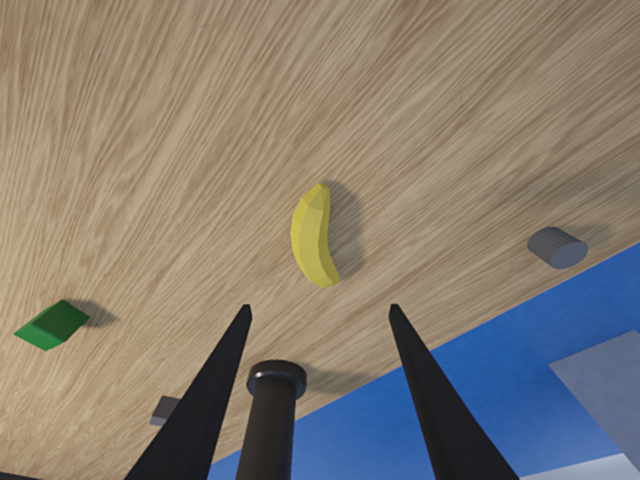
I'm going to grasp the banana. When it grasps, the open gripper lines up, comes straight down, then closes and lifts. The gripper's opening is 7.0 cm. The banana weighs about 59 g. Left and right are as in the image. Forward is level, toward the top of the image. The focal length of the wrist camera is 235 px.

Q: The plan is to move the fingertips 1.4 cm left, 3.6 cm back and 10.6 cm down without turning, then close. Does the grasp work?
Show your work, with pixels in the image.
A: Open fingertips: (269, 251) and (341, 251)
Their height above the table: 1.2 cm
Way in: clear.
The fingers overlap it by 1.7 cm from their tips.
Width at the pads: 3.4 cm
Once gripped, the pads press on it head-on.
Weight: about 59 g
Center of mass: (314, 246), 0.8 cm horizontally from the middle of where it's gripped
The pads can hold that.
Answer: Yes.

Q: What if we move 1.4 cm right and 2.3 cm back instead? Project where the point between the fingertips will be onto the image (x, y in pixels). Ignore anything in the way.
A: (346, 338)

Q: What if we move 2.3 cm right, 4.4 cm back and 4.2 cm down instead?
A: (350, 307)

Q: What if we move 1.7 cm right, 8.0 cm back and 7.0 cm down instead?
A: (338, 311)

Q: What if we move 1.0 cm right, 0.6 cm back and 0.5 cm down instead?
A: (338, 309)

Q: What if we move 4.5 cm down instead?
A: (320, 258)

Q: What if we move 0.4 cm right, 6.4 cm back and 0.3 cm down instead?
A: (327, 374)

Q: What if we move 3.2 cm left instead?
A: (257, 309)

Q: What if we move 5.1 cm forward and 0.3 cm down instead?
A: (320, 215)
